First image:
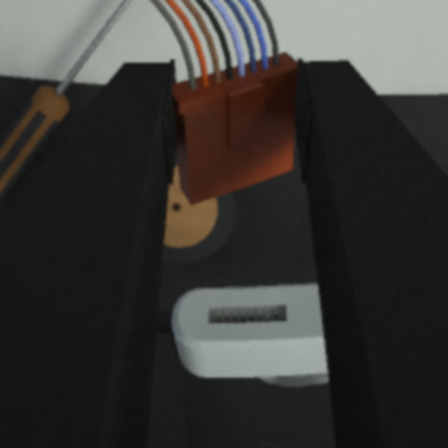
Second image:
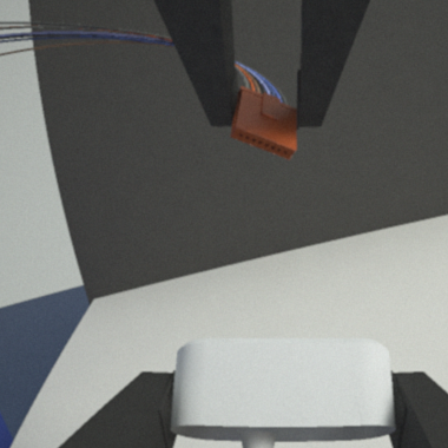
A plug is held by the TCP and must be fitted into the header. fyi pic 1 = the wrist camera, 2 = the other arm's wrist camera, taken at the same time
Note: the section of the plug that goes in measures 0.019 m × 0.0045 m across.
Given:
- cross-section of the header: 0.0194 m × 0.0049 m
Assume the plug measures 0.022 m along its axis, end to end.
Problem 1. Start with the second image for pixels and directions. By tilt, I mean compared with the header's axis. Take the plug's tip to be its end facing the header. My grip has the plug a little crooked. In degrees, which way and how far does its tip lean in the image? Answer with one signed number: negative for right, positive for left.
2°

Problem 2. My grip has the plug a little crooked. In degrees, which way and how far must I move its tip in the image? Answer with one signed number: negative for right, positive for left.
-2°

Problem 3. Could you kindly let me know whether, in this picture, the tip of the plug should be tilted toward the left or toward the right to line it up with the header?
The tip should be tilted toward the right.

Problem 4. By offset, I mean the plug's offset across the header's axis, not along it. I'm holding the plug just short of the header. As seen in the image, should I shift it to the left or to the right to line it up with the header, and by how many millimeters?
To the right, 0.8 mm

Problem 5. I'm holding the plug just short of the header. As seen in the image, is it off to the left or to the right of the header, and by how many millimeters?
To the left, 0.8 mm

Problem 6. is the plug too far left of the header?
yes

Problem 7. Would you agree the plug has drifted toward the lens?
Yes

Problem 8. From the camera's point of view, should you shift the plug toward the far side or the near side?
The far side

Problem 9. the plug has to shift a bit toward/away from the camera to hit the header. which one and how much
away, 6.8 mm

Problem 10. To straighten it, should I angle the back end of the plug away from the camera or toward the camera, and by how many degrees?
Toward the camera, 4 degrees

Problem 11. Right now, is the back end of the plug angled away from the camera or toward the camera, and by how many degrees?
Away from the camera, 4 degrees

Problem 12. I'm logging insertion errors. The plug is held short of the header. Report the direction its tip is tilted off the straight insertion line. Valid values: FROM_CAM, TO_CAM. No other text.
TO_CAM
